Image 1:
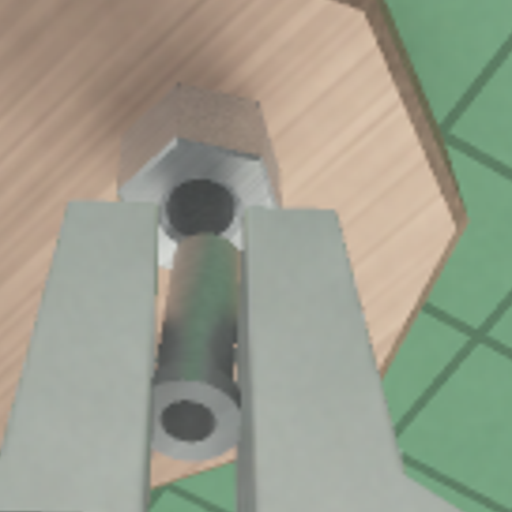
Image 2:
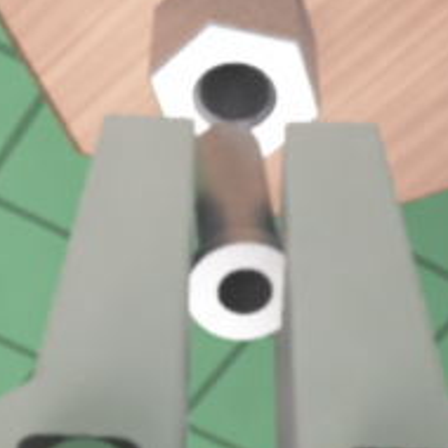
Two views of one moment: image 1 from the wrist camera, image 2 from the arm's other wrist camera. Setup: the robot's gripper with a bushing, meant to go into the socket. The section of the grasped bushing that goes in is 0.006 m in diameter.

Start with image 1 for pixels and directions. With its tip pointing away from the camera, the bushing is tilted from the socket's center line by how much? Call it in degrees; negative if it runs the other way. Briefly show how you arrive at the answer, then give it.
Tip at x=207, y=262
10 mm back along its center line: x=198, y=338
If it were straight, that would be at x=208, y=328
The difference has a component of 11.2 px further from the camera
At about 10.56 px/mm, that's 11.2 / 10.56 = 1.1 mm
Its back end leans asin(1.1 / 10) = 6° that way, so its tip points nearer to the camera
So: -6
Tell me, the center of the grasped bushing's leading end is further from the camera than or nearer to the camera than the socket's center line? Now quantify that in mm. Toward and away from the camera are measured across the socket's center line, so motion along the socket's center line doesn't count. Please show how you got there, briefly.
Image 1: tip at x=207, y=262, socket at x=200, y=213
Image 2: tip at x=226, y=153, socket at x=234, y=97
Let g be the gap along the axis, d the offset away from image 1's camera, and s the offset to the right in image 1
s ≈ 0.6 mm
In image 1 it looks 4.2 mm out along the axis: 0.49 g + 0.87 d = 4.2
In image 2 it looks 4.6 mm out along the axis: 0.57 g - 0.82 d + 0.01 s = 4.6
Solving: g = 8.3 mm, d = 0.2 mm
So: further, 0.2 mm
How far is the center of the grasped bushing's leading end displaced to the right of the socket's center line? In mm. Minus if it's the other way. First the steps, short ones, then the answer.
Tip at x=207, y=262, socket at x=200, y=213
Gap along the axis ≈ 8.3 mm
Pushed straight in, it lands at x=207, y=213
Its miss has a component of 6.9 px to the right
Scale that way ≈ 11.23 px/mm
Offset = 6.9 / 11.23 = 0.6 mm
So: 0.6
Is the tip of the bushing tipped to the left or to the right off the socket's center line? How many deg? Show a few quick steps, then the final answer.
Tip at x=207, y=262
10 mm back along its center line: x=198, y=338
If it were straight, that would be at x=208, y=328
The difference has a component of 10.0 px to the left
At about 12.7 px/mm, that's 10.0 / 12.7 = 0.8 mm
Its back end leans asin(0.8 / 10) = 5° that way, so its tip points to the right
So: right, 5 degrees
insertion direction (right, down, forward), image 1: [0.06, -0.42, 0.90]
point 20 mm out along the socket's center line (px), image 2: x=232, y=246
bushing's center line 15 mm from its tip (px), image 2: x=240, y=256
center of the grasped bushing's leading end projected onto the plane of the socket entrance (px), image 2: x=227, y=96
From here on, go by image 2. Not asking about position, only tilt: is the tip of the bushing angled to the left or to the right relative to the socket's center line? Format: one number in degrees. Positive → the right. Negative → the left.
-4
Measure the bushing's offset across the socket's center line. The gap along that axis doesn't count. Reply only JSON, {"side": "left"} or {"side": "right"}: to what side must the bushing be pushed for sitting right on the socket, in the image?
{"side": "right"}
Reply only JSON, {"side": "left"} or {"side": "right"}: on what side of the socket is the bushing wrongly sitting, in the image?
{"side": "left"}
